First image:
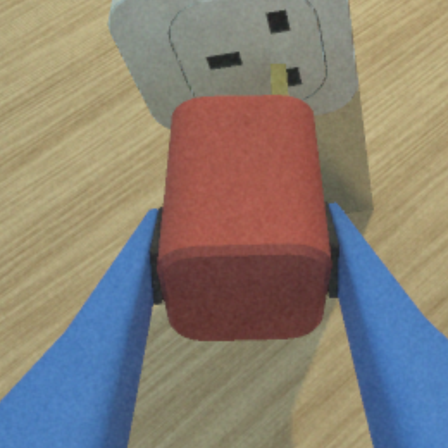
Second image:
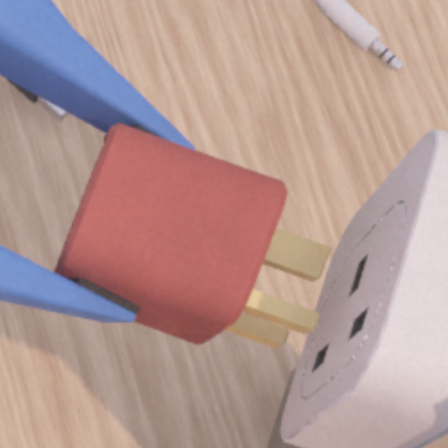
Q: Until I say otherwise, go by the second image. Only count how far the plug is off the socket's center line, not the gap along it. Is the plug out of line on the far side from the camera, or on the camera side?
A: On the far side from the camera, 11.0 mm.

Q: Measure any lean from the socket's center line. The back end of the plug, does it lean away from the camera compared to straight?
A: No
